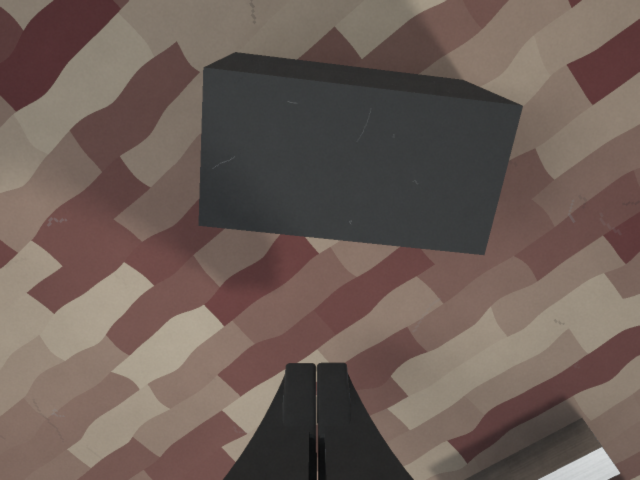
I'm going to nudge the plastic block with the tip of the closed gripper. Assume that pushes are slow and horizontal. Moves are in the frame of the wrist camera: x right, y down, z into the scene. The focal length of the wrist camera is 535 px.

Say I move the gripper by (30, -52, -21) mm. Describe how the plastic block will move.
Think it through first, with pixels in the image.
The push goes from (316, 386) to (443, 191).
In the image, it goes mostly up.
The center of mass is at (347, 143). Projected to the push's height, it's at (349, 150).
The push's line passes right of the center of mass.
Pushing up, right of the center of mass, turns it counterclockwise.
Answer: It slides, and turns counterclockwise by about 30° (seen from above).

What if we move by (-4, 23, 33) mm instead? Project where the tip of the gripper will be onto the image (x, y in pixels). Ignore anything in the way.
(305, 427)

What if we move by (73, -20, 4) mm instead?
(577, 311)

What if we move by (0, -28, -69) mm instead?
(313, 322)
